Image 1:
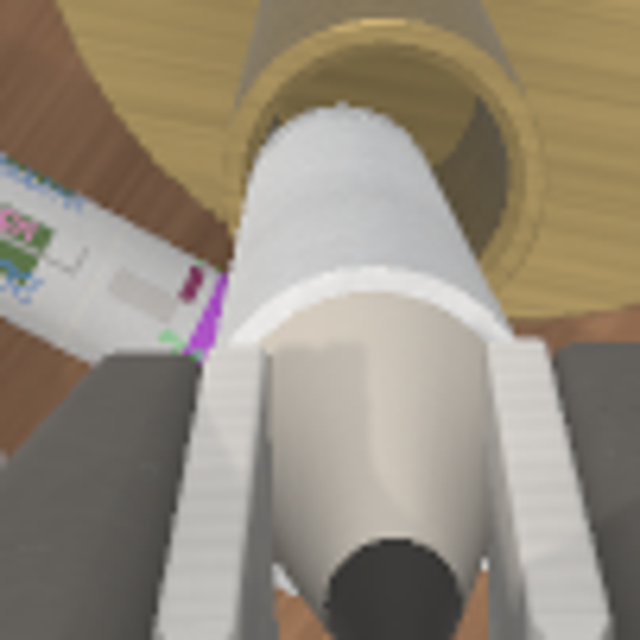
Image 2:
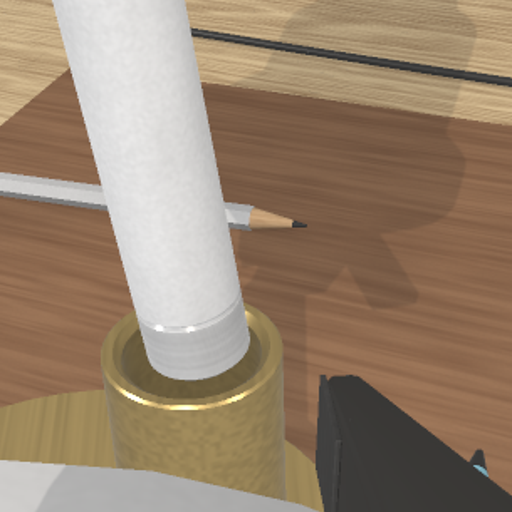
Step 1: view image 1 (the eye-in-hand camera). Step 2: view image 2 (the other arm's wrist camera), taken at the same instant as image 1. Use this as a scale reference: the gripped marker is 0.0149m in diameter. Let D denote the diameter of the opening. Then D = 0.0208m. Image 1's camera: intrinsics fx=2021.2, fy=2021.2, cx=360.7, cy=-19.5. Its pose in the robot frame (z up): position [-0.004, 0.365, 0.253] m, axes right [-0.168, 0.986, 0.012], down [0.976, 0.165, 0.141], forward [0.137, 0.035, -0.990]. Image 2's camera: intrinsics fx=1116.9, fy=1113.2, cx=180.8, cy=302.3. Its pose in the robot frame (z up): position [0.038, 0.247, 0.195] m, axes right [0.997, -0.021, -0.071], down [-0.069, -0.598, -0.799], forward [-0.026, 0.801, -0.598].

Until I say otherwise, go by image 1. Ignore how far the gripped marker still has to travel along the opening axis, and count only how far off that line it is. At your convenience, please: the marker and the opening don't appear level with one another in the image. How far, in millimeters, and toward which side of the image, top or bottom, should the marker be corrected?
Toward the top, 1 mm

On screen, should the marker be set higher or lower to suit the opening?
higher

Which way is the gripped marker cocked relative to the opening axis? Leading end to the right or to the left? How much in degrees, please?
Left, 1°

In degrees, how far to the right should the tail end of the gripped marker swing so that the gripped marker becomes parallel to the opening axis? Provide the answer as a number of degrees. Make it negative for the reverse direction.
-1

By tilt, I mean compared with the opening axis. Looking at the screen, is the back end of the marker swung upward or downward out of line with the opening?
upward

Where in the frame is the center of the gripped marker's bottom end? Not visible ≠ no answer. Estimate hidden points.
[340, 196]

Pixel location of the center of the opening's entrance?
[384, 182]

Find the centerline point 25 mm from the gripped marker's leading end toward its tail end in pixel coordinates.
[346, 245]

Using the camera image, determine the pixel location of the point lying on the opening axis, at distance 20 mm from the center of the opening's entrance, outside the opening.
[390, 248]

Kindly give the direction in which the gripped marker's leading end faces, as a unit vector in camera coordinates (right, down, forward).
[-0.03, -0.03, 1.00]

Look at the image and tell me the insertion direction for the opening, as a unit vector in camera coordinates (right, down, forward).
[-0.01, -0.14, 0.99]

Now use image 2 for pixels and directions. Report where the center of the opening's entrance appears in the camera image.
[190, 346]

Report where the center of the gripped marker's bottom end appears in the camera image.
[199, 350]

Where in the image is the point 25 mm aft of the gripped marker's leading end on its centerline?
[166, 205]

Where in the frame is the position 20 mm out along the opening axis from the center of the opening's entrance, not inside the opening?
[181, 233]

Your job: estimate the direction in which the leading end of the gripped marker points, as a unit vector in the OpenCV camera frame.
[0.18, 0.78, 0.59]

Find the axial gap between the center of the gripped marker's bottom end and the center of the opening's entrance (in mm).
2 mm

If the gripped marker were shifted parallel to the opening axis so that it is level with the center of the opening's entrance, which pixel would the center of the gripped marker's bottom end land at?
[200, 360]

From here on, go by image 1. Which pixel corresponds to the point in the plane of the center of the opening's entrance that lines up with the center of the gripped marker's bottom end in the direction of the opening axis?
[340, 190]
